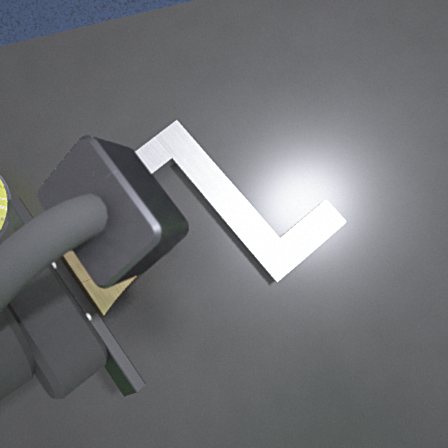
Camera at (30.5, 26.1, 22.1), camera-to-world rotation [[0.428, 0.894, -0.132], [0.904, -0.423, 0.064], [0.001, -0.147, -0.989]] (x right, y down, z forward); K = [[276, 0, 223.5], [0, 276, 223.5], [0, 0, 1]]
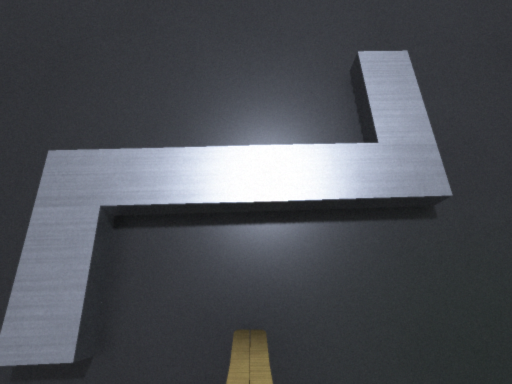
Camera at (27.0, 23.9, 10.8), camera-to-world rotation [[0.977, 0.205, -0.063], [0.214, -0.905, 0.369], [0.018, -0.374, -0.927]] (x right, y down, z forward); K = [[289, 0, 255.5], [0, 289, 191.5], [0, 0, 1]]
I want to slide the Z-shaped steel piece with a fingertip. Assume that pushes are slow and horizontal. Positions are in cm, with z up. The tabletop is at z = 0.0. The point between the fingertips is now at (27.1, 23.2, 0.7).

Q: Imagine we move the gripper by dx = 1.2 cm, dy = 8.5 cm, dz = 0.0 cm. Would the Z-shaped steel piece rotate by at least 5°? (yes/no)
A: yes

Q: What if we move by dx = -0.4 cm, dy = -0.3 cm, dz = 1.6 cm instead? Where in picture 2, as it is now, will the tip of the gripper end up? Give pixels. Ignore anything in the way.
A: (232, 349)

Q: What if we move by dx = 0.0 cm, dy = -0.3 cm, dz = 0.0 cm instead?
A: (247, 345)
